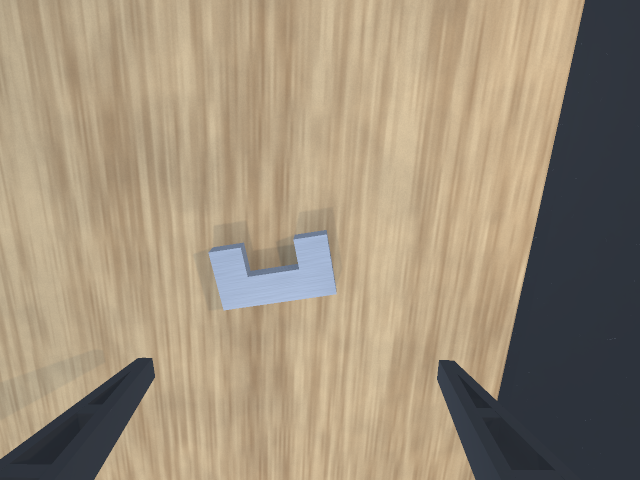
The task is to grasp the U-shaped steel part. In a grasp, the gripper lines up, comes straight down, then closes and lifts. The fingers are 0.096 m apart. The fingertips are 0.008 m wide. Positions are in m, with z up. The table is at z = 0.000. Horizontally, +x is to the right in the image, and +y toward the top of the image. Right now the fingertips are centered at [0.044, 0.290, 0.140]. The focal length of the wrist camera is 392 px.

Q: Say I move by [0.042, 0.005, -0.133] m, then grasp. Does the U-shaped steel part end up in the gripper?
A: No

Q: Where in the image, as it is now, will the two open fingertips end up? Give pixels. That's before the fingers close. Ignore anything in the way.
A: [300, 237] and [447, 237]

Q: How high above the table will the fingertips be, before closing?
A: 0.007 m

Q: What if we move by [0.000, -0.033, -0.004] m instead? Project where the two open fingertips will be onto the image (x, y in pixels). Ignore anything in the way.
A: [169, 435] and [427, 438]

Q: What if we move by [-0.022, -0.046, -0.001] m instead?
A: [112, 469] and [367, 472]

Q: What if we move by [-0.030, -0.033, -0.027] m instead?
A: [121, 393] and [343, 395]

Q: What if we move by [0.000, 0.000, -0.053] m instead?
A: [201, 298] and [406, 299]

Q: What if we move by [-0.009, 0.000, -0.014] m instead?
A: [146, 344] and [403, 345]

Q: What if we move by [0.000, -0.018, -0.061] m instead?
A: [209, 323] and [401, 324]

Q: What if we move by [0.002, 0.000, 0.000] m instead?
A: [159, 367] and [443, 369]

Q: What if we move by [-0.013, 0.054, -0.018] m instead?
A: [117, 200] and [398, 200]
